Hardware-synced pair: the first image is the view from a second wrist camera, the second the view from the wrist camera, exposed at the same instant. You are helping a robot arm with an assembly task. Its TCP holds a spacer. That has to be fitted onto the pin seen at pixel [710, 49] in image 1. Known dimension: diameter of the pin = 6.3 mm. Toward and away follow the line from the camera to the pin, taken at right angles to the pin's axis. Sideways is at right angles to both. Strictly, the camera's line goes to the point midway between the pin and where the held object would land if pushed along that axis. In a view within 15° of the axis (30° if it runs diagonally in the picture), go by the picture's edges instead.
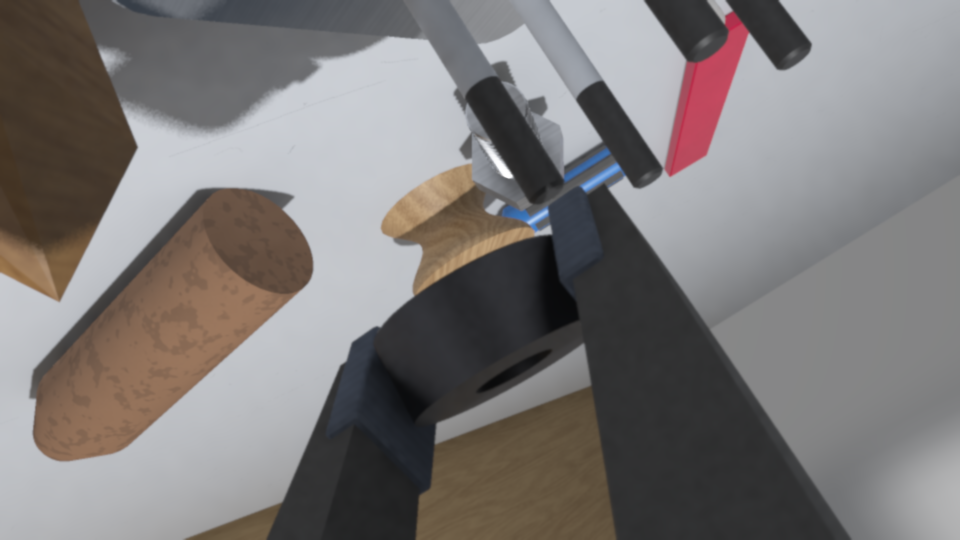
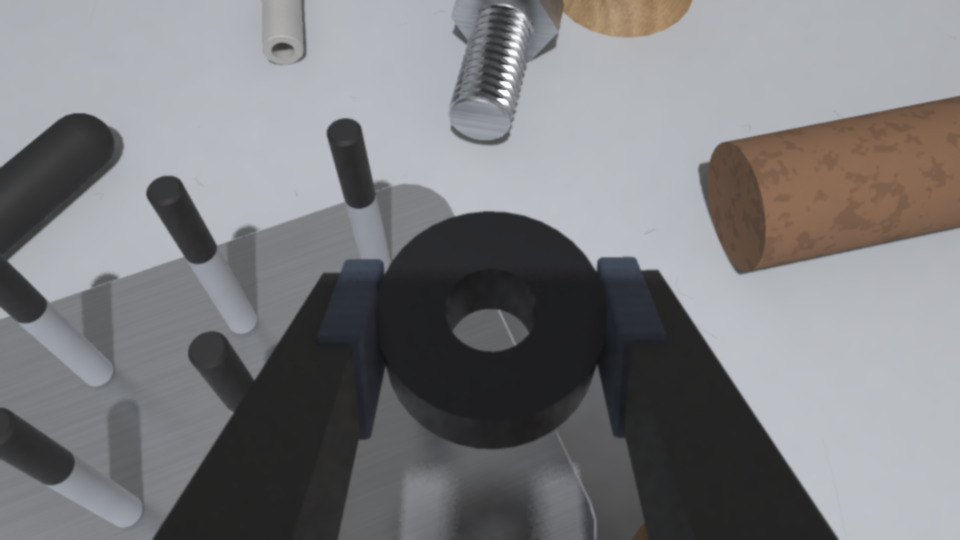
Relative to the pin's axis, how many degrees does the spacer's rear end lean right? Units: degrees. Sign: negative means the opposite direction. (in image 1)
-0.8
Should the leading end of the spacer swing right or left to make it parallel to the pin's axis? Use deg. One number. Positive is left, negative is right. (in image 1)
0.8
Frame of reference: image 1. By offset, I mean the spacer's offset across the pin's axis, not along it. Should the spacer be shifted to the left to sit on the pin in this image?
No
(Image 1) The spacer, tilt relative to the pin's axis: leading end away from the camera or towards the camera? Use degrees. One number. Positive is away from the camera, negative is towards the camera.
0.8
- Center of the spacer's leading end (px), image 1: x=470, y=293
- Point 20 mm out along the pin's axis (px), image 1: x=802, y=176
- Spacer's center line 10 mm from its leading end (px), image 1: x=507, y=358
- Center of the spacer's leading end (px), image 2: x=490, y=346
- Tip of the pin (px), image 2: x=207, y=348
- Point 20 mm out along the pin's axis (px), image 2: x=161, y=285
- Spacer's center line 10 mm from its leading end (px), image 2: x=491, y=315
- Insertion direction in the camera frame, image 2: [0.02, 0.49, 0.87]
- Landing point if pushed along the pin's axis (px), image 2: x=490, y=374
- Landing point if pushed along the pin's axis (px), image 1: x=435, y=233
